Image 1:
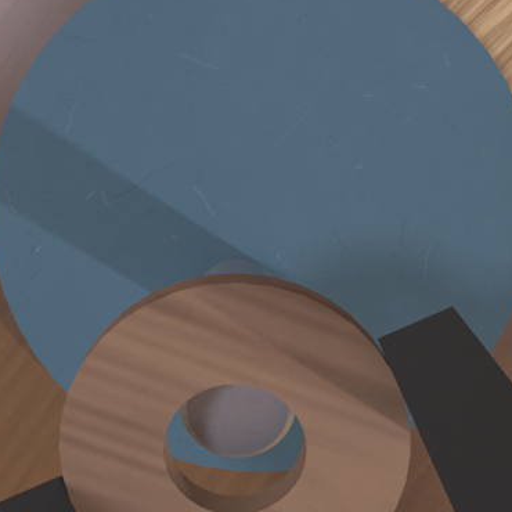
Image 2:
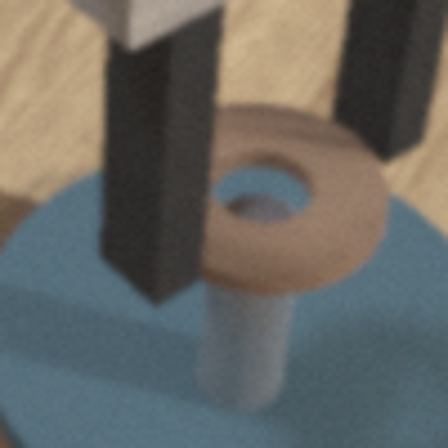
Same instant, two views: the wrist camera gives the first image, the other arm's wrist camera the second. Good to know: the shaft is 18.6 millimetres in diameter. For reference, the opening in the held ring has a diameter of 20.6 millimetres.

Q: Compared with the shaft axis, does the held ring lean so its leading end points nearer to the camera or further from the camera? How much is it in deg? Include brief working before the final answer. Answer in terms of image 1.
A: If it were straight, the held ring would be seen about 30° from end-on
It's seen about 30° from end-on
Its back end leans 30 - 30 = 0°
So: 0°
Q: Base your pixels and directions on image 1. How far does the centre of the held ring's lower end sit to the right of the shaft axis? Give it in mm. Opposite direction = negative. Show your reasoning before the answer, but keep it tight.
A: Leading end at [235, 433], shaft at [237, 408]
Gap along the axis ≈ 6.4 mm
Pushed straight on, it lands at [235, 412]
Its miss has a component of 2.6 px to the left
Scale that way ≈ 6.35 px/mm
Offset = 2.6 / 6.35 = 0.4 mm
So: -0.4
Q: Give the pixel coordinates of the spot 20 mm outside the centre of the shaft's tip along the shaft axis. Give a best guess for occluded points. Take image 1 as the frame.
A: [237, 482]
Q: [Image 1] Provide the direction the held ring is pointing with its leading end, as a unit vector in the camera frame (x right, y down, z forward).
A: [0.00, -0.19, 0.98]
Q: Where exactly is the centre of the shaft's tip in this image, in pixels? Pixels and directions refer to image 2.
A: [258, 222]
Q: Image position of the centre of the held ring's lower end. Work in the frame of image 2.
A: [260, 202]
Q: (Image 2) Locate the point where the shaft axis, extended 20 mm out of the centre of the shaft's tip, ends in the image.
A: [267, 149]
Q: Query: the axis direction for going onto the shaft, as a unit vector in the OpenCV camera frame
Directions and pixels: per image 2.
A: [-0.05, 0.73, 0.68]
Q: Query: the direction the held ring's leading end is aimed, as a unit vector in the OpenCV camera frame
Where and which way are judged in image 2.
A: [-0.05, 0.73, 0.68]
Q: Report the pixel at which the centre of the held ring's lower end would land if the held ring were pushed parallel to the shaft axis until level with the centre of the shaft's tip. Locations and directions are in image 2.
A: [257, 225]
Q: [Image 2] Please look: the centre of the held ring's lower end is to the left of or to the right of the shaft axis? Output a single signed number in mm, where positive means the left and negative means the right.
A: 0.1
